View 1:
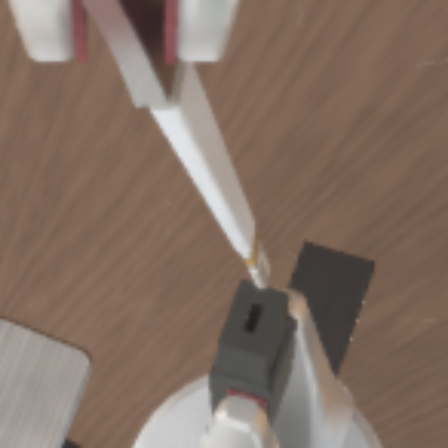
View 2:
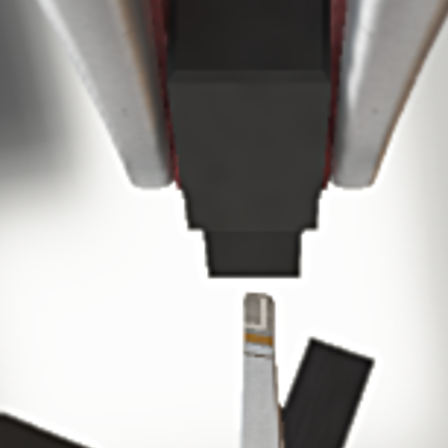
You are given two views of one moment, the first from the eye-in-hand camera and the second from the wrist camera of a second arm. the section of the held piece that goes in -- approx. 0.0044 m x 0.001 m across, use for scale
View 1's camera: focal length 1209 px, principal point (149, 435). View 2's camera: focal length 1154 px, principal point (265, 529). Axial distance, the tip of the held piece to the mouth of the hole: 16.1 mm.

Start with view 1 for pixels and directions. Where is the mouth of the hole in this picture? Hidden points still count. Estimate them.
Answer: (253, 317)
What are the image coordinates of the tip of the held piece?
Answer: (266, 278)
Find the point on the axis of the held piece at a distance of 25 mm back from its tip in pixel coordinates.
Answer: (222, 188)
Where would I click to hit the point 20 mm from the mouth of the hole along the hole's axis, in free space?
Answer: (254, 267)
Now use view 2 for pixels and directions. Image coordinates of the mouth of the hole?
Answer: (253, 249)
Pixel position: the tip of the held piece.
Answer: (258, 294)
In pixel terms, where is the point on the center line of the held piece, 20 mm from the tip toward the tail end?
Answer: (259, 381)
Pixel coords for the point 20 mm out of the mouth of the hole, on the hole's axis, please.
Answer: (255, 317)
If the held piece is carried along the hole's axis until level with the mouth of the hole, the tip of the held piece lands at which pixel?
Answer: (257, 236)
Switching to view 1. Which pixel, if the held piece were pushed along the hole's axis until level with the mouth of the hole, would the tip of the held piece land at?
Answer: (264, 318)
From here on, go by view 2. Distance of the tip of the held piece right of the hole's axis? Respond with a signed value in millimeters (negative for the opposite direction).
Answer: 0.5
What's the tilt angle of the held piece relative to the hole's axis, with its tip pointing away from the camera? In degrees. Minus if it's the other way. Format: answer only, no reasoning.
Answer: 15
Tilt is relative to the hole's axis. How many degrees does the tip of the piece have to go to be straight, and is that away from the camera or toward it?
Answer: 15°, toward the camera
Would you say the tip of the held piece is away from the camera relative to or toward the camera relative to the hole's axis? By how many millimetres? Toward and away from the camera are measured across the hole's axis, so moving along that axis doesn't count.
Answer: 1.7 mm away
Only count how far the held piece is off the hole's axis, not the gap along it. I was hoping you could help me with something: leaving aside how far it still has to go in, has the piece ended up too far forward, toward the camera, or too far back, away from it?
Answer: back
